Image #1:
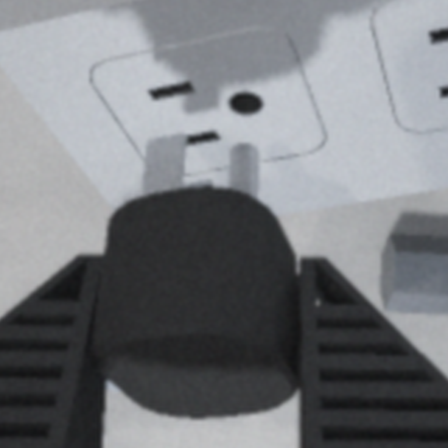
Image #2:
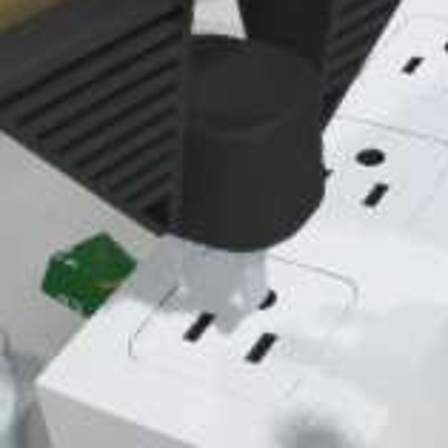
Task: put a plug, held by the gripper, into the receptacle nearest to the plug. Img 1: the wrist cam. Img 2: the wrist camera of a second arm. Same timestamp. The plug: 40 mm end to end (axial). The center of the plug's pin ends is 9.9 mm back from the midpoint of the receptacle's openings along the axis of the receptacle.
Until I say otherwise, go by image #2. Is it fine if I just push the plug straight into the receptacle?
Yes. It's lined up and straight, so guide it straight in.
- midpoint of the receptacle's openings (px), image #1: [213, 110]
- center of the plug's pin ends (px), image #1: [210, 155]
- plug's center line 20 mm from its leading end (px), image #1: [204, 258]
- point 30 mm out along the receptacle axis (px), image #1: [204, 259]
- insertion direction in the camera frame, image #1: [0.00, -0.86, 0.51]
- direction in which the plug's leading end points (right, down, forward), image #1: [0.00, -0.86, 0.51]
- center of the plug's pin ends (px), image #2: [238, 276]
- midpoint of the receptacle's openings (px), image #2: [244, 318]
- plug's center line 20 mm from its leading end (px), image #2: [227, 184]
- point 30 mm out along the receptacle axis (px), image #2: [227, 184]
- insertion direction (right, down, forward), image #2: [0.03, 0.78, 0.62]
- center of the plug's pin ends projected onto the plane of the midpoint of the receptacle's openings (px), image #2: [244, 318]
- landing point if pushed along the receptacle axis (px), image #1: [213, 110]
